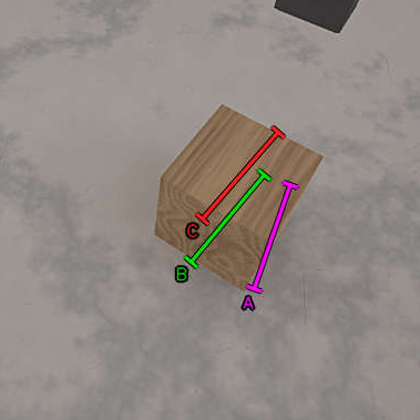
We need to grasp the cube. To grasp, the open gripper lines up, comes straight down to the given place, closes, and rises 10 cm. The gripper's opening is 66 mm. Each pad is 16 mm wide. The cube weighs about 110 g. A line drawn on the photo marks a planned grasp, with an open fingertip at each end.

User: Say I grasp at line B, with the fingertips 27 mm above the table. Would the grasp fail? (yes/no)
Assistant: yes
